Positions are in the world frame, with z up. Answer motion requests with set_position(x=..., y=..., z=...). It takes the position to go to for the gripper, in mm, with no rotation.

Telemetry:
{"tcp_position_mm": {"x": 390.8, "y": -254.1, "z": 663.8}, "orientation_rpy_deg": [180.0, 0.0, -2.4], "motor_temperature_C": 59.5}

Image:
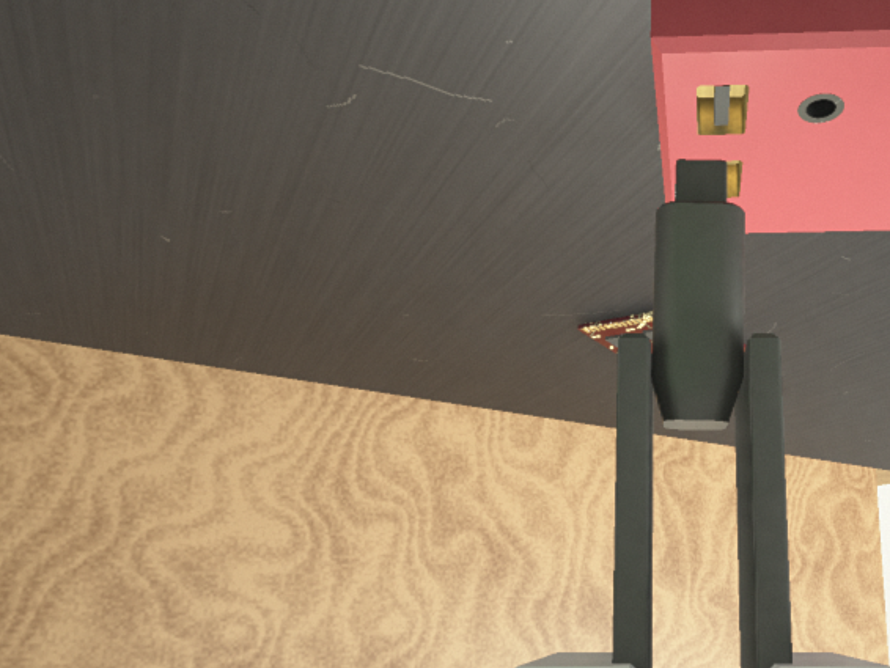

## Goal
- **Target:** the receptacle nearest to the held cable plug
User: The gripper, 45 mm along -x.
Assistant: set_position(x=345.8, y=-254.1, z=663.8)
